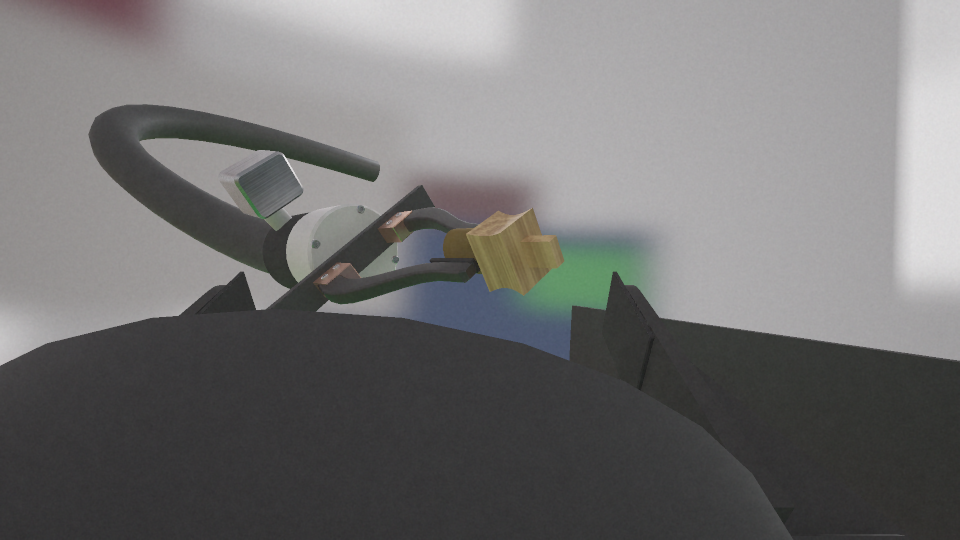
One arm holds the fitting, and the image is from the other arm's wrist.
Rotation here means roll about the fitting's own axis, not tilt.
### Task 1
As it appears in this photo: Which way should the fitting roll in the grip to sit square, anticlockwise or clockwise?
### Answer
anticlockwise
